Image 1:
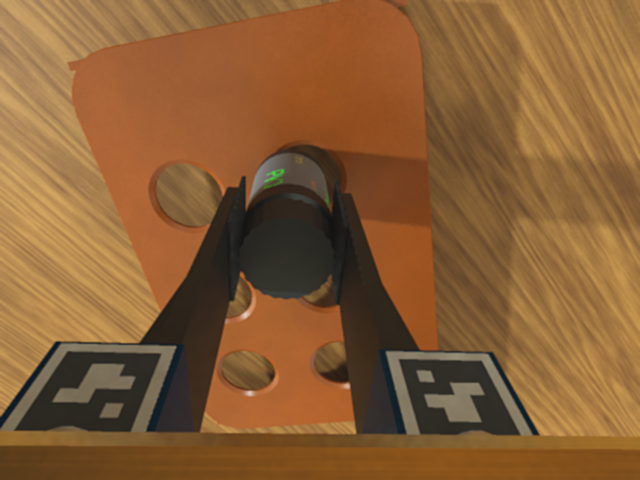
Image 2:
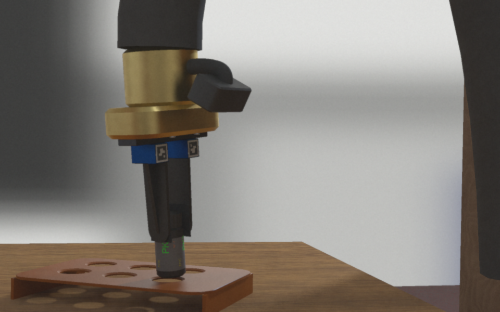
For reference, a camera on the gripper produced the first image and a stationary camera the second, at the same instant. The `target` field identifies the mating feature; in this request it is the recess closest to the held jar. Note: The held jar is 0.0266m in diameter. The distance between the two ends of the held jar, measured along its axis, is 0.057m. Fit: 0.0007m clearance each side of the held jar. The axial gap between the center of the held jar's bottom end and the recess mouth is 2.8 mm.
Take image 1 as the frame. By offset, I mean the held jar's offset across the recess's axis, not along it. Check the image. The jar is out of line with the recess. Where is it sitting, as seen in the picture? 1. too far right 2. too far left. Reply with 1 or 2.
2
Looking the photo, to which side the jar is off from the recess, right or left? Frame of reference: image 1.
Left
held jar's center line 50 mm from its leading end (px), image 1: x=287, y=247
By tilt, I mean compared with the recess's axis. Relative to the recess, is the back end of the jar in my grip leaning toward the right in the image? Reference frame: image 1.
Yes
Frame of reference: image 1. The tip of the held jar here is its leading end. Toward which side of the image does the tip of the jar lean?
Left
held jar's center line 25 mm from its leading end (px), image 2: x=169, y=248
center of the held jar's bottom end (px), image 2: x=171, y=275
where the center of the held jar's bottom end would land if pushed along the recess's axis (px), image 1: x=291, y=179
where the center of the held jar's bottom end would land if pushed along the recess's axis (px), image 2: x=171, y=278
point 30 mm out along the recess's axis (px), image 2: x=167, y=245
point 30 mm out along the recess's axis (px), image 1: x=297, y=212
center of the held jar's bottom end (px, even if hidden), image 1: x=290, y=181
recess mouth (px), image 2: x=167, y=278
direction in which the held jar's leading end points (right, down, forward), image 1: [-0.05, -0.48, 0.87]
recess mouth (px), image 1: x=305, y=180
